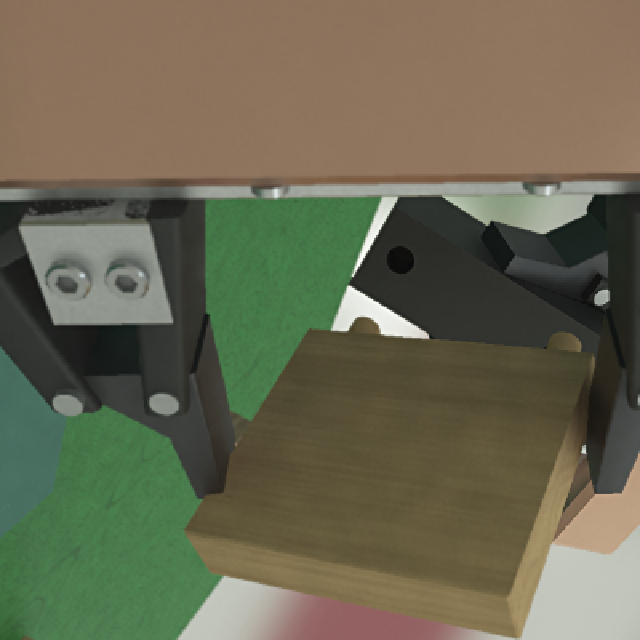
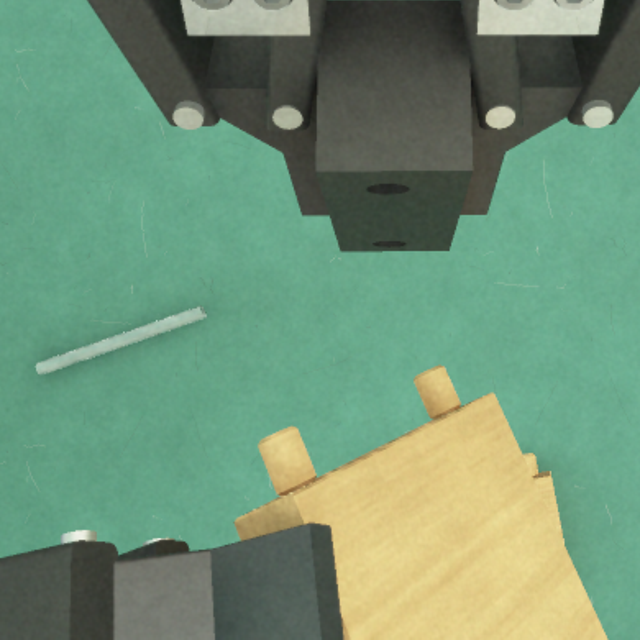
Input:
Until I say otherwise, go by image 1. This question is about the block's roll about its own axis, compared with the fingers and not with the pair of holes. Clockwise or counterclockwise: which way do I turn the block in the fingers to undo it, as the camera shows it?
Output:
clockwise
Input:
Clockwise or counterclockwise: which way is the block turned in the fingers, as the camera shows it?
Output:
counterclockwise
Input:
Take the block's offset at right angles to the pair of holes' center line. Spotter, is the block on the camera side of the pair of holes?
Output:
Yes
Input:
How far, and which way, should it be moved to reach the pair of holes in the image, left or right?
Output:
2.2 mm right
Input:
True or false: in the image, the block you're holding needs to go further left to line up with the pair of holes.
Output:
False
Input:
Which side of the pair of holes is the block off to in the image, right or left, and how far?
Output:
Left, 2.2 mm
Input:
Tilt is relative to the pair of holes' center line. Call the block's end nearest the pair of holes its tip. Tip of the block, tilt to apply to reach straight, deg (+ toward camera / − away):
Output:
-22°
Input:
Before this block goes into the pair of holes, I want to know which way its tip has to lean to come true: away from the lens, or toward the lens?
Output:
Away from the lens
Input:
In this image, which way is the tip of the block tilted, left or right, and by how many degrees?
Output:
Right, 8 degrees
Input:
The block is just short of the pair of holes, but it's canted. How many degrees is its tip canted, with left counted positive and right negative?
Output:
-8°
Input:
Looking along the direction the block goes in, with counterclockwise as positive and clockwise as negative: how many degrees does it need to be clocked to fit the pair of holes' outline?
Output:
-38°
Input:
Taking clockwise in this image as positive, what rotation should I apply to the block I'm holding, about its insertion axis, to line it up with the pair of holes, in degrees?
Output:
+38°
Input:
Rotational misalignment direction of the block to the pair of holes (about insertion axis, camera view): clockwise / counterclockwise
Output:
counterclockwise
